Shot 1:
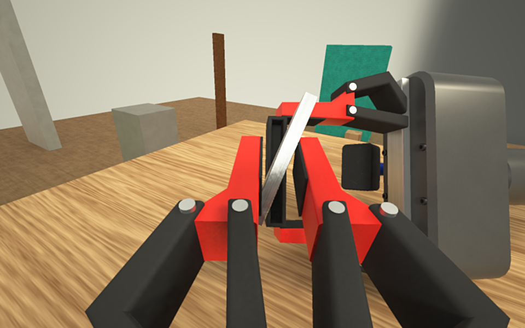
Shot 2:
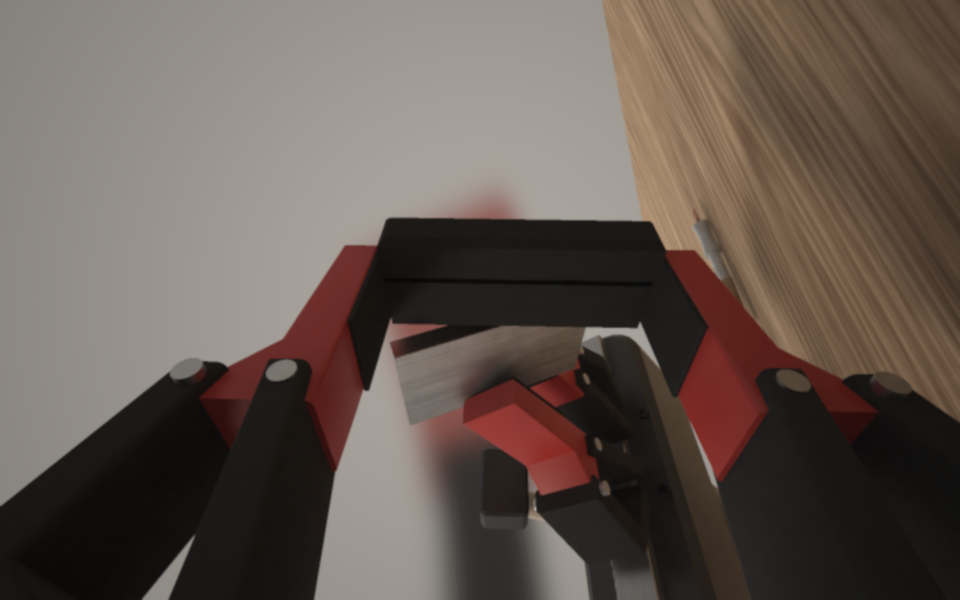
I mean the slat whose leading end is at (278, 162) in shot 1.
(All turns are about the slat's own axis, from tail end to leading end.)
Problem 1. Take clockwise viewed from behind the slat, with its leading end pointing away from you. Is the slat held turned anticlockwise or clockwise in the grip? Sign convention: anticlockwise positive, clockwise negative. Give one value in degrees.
-23

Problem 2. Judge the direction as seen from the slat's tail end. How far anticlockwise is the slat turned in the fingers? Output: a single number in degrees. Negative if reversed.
-23
